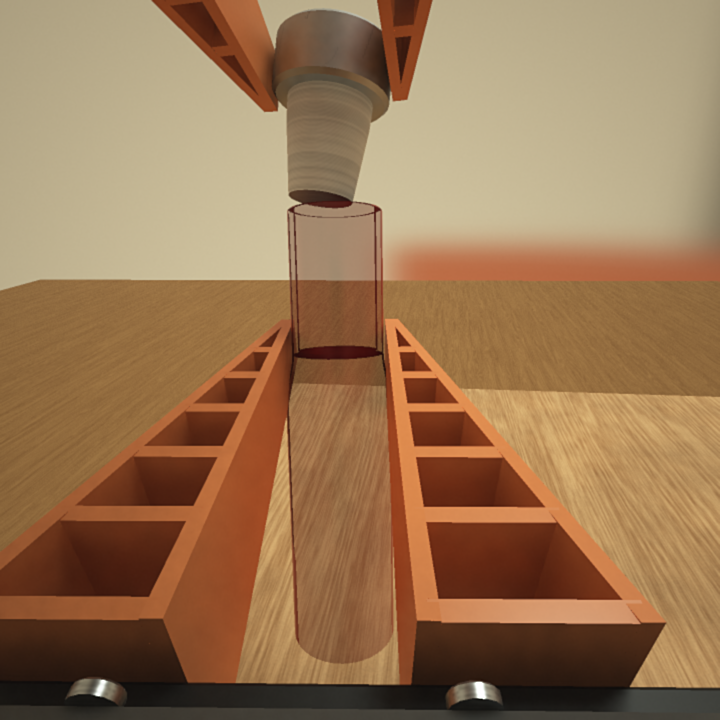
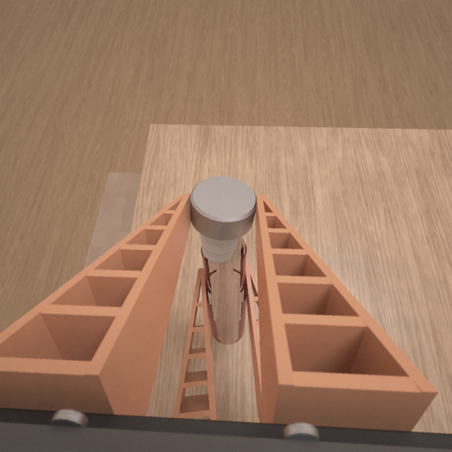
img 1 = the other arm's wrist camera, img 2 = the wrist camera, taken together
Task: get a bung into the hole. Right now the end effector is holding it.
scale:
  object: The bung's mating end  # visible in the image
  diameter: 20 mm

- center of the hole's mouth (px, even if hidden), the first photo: (334, 210)
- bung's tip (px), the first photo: (320, 199)
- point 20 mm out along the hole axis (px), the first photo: (332, 124)
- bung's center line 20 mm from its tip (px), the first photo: (329, 114)
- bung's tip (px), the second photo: (217, 249)
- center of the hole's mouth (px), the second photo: (223, 247)
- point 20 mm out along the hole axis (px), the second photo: (222, 223)
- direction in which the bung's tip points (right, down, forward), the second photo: [-0.10, 0.68, 0.73]
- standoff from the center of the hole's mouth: 2.1 mm
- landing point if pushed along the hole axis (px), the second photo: (217, 252)
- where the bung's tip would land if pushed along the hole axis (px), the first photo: (320, 208)

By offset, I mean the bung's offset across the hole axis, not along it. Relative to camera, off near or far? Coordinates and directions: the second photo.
Near

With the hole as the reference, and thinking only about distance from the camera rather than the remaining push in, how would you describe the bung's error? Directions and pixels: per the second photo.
Closer to the camera than the target

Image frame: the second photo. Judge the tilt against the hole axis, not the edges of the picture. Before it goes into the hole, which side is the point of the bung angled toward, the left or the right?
It's angled toward the left.

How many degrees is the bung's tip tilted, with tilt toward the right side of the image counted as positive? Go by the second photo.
-7°

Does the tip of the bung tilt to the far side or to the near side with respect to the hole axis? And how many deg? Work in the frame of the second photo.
4° to the near side

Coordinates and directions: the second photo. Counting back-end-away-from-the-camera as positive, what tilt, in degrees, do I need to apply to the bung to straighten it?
-4 degrees

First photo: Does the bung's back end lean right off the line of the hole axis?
yes
